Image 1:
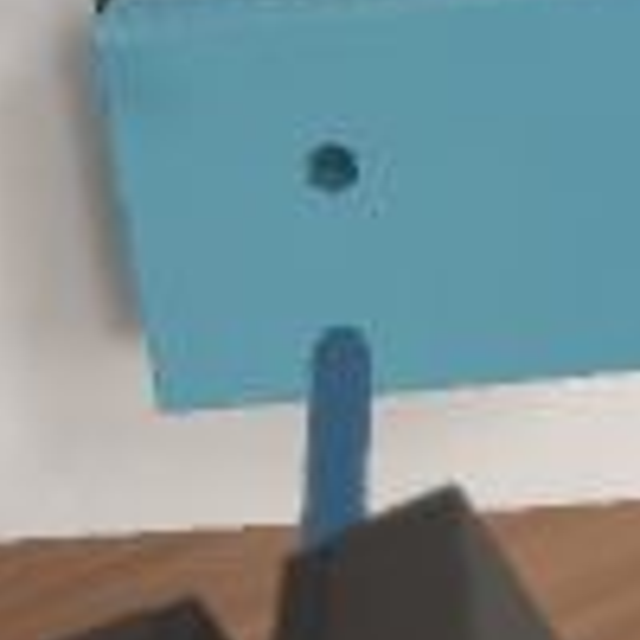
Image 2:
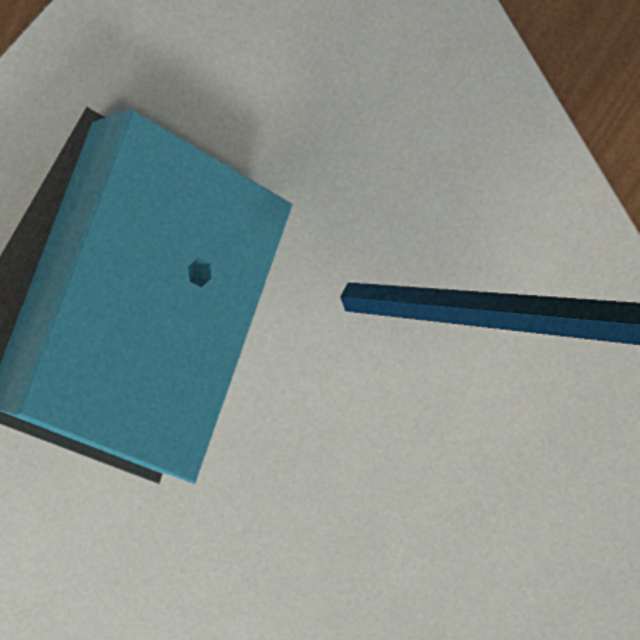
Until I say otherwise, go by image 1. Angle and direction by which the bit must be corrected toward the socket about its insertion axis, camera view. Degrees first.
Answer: 21° clockwise

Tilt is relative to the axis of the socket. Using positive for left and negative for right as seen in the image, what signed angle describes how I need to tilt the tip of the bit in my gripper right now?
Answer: -4°

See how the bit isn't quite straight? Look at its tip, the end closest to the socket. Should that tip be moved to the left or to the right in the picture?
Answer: Right

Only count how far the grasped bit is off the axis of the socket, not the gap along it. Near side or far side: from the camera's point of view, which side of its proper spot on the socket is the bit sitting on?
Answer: Near side

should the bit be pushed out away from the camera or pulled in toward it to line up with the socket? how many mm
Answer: pushed out away from the camera, 1.0 mm

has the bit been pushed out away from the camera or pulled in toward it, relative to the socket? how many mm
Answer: pulled in toward the camera, 1.0 mm

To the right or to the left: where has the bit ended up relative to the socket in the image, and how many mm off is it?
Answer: To the right, 2.8 mm

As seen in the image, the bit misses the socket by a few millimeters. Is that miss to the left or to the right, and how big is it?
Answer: To the right, 2.8 mm
